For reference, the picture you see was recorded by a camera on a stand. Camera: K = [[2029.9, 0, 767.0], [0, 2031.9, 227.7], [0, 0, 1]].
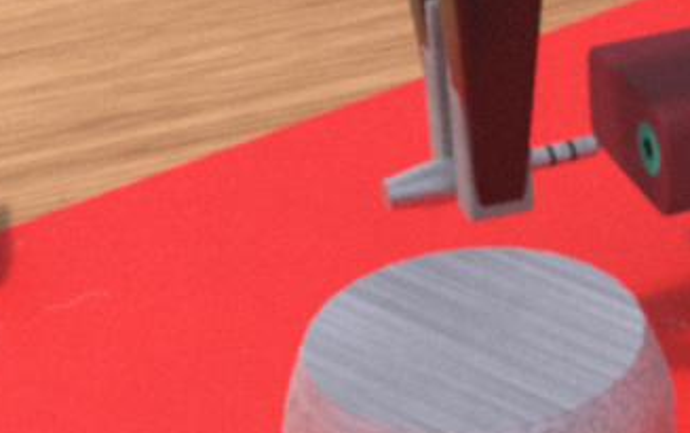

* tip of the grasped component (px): (596, 144)
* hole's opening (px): (648, 148)
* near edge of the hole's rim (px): (652, 147)
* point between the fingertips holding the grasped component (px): (483, 186)
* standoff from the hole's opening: 9 mm
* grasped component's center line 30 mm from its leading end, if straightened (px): (415, 184)
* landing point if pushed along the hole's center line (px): (648, 133)
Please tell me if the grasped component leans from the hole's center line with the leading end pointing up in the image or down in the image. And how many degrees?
up, 1.2°
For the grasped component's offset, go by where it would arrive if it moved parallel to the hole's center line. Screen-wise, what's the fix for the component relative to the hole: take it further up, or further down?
Take it further down on the screen.
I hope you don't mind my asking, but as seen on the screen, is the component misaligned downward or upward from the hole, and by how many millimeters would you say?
Upward, 2 mm
